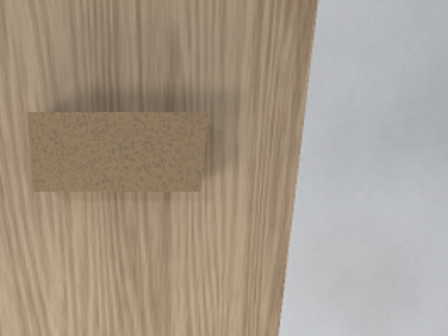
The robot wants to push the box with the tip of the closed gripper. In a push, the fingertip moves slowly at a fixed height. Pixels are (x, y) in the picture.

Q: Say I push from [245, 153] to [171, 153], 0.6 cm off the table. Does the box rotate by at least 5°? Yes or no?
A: No
